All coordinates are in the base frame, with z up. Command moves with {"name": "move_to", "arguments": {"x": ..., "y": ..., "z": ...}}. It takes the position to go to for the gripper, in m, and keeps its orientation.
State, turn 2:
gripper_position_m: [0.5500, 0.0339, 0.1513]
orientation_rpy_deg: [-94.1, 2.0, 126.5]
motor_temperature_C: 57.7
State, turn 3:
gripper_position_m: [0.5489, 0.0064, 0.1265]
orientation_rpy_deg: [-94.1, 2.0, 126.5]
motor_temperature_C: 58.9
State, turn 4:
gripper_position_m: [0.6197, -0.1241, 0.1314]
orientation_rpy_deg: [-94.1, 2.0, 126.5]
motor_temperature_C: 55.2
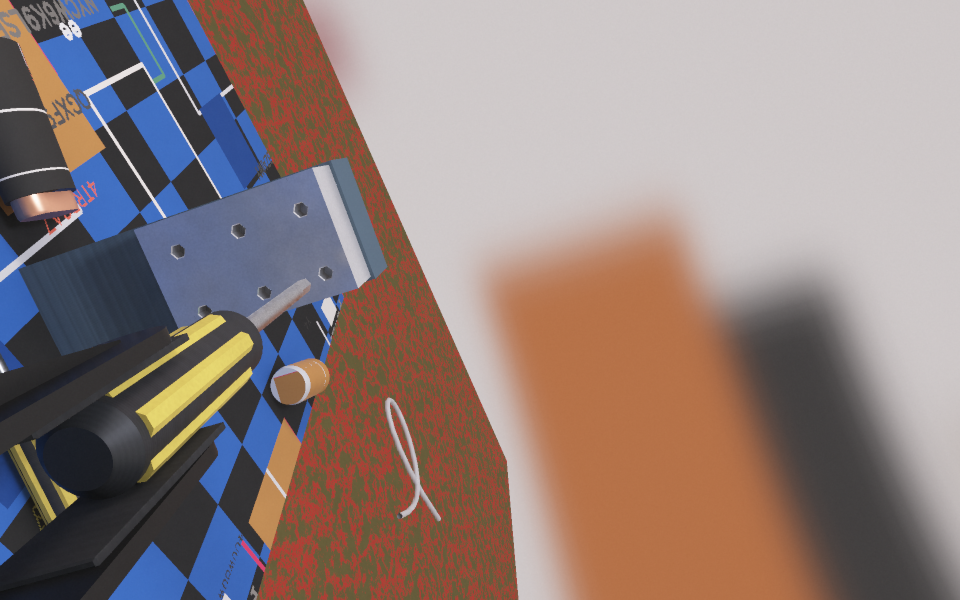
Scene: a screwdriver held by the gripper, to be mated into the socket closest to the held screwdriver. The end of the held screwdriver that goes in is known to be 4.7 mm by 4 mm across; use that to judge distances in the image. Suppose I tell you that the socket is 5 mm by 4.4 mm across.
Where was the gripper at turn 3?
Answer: [0.5489, 0.0064, 0.1265]
